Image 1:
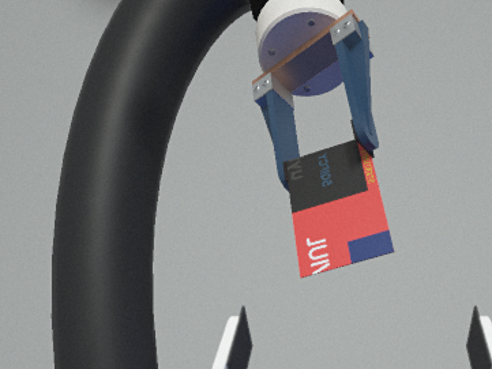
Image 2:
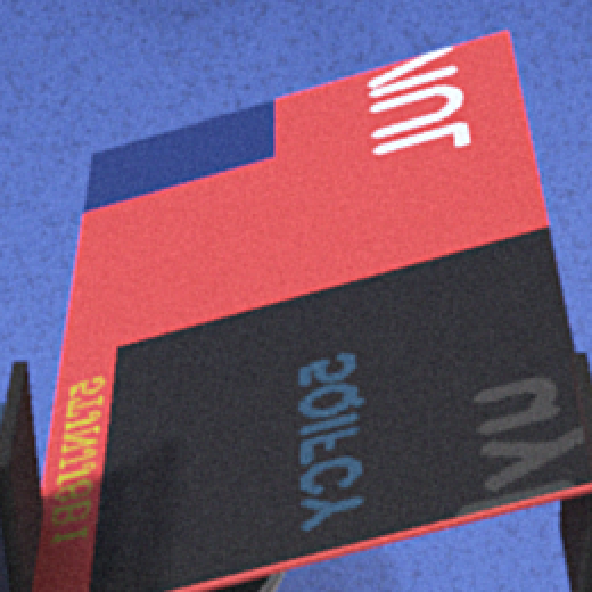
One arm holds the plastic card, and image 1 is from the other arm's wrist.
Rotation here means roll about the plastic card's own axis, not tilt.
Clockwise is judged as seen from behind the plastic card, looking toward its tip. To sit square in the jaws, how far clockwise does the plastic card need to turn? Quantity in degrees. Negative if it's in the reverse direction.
+18

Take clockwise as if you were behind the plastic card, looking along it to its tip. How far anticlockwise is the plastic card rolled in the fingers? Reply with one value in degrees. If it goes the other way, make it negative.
+18
